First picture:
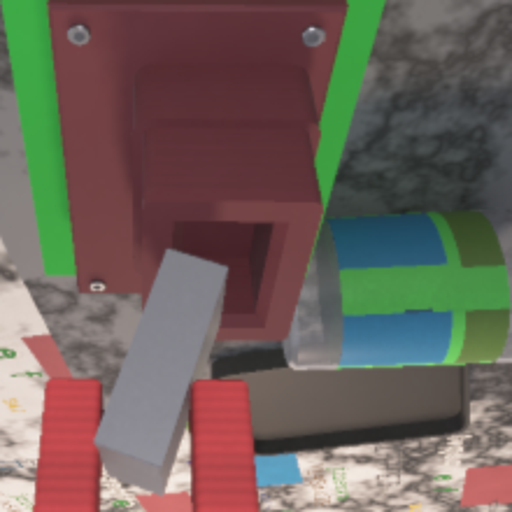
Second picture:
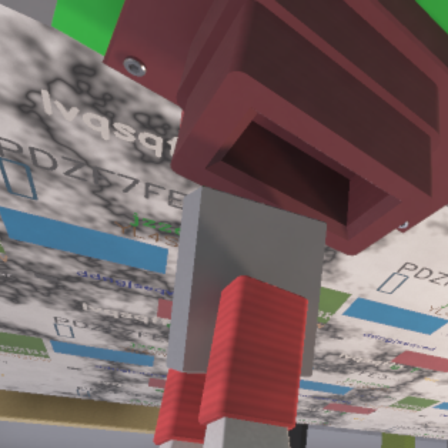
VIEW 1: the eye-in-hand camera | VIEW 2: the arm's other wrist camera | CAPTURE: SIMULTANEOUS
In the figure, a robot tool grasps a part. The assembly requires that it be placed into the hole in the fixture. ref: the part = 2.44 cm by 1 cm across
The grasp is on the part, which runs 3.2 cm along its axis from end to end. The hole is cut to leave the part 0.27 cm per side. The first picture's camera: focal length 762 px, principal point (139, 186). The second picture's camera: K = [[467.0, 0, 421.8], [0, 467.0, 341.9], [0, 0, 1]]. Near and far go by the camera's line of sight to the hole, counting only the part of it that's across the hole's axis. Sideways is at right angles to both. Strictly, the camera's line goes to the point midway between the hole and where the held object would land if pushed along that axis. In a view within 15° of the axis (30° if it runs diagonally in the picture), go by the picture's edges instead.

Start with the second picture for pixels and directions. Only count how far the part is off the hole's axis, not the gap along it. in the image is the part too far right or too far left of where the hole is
too far left
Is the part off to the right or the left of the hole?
It's off to the left.
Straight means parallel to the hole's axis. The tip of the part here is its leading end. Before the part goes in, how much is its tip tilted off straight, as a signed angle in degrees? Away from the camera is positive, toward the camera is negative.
-22°
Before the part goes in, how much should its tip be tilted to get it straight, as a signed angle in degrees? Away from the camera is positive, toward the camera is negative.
+22°
